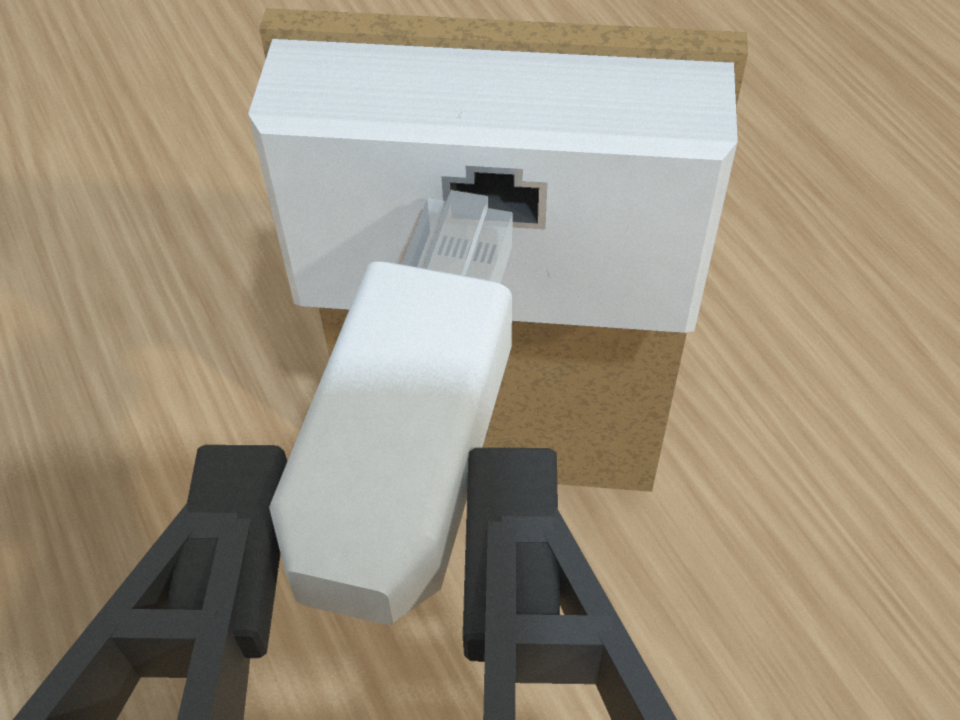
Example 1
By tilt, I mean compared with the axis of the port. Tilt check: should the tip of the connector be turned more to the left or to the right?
left
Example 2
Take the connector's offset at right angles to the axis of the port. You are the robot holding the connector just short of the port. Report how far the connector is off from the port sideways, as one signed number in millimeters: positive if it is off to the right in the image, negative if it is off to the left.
-3 mm
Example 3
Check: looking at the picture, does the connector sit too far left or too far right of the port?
Too far left
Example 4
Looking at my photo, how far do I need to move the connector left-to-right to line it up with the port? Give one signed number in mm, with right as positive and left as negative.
+3 mm
